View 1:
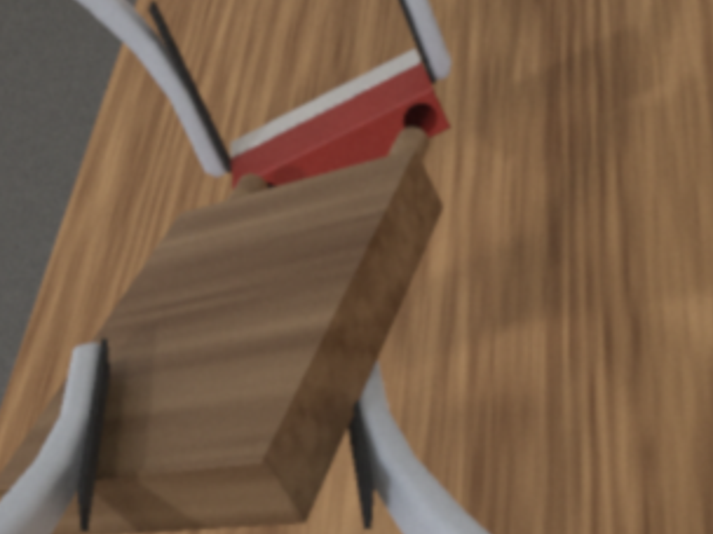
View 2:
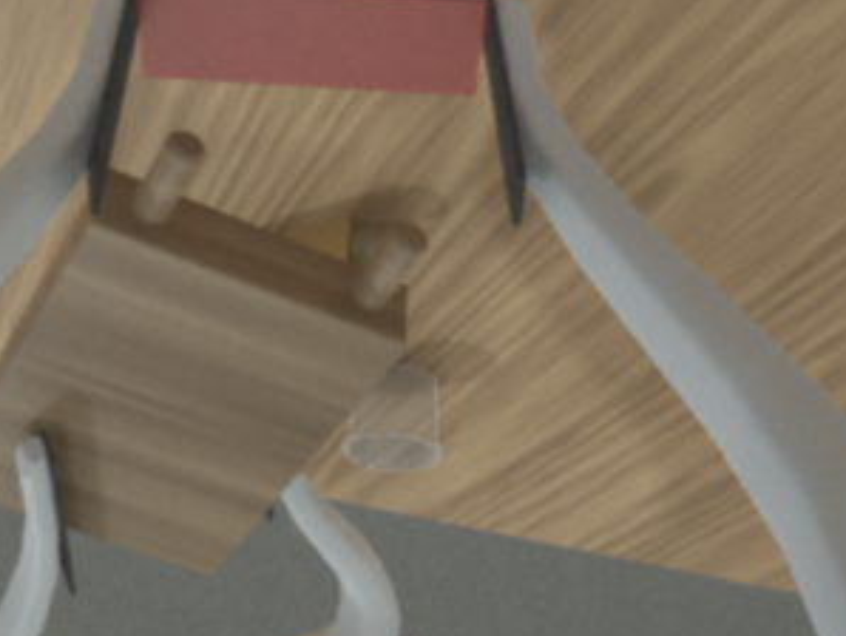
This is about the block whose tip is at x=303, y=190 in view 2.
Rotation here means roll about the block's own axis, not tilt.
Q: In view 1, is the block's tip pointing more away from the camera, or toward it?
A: Away

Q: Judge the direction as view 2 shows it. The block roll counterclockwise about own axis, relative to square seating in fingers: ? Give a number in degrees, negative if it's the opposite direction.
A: -30
